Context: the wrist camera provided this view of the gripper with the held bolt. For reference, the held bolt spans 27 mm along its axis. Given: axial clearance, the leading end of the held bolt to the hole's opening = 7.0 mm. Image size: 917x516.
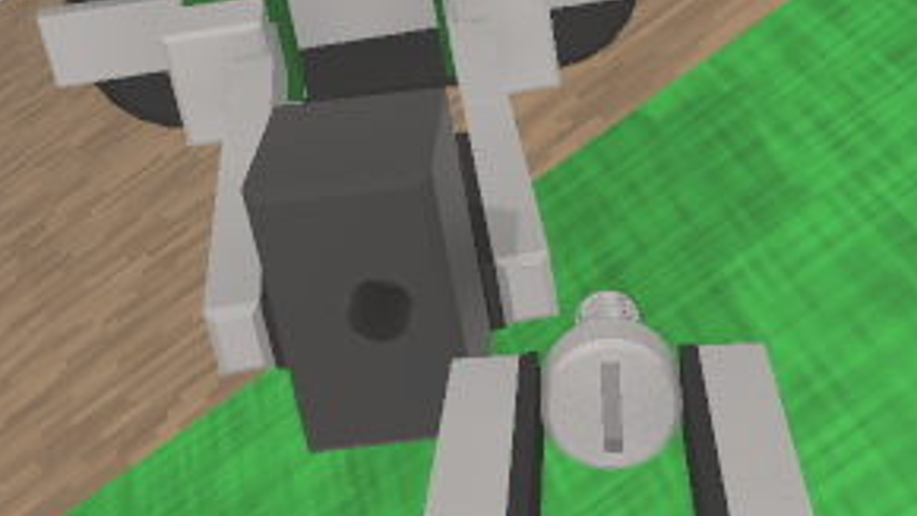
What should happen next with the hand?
Tilt the held bolt's rear end 9.9° away from the camera, pivoting on its leading end. Move the held bolt 0.028 m left and 0.006 m away from the camera. Then slide it straight in.
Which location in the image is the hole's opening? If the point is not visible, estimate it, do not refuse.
(379, 311)
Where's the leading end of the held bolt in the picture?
(607, 320)
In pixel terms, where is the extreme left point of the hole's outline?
(343, 307)
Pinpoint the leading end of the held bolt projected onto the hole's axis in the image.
(373, 340)
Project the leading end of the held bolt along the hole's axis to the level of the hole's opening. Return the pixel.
(606, 291)
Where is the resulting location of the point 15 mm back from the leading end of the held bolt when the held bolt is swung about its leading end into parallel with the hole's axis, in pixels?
(608, 386)
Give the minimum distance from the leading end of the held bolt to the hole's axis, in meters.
0.028
